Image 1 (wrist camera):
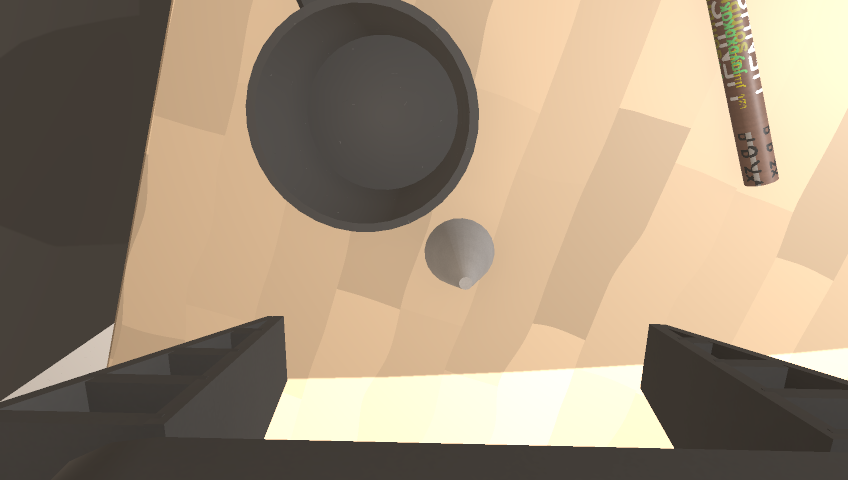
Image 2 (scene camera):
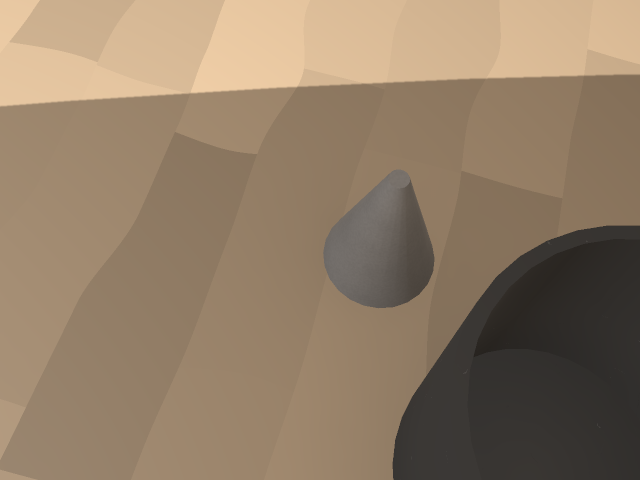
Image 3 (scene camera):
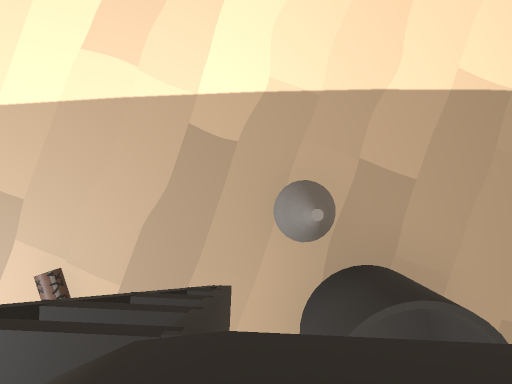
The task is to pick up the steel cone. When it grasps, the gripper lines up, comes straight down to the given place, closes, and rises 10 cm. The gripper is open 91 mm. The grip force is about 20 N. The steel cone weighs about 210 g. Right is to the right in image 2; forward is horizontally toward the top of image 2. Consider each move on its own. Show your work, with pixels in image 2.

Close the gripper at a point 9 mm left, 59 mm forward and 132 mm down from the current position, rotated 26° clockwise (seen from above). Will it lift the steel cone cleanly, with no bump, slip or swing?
Open fingertips: (268, 67) and (514, 163)
Their height above the table: 35 mm
Way in: clear.
Between the pads: nothing. They close 16 mm to the side of it.
Answer: No.

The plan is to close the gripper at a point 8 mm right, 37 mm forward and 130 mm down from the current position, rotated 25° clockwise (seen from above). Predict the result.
Open fingertips: (315, 116) and (577, 218)
Their height above the table: 37 mm
Way in: clear.
Between the pads: nothing. They close 4 mm to the side of it.
Answer: The fingers miss it, and close on air.
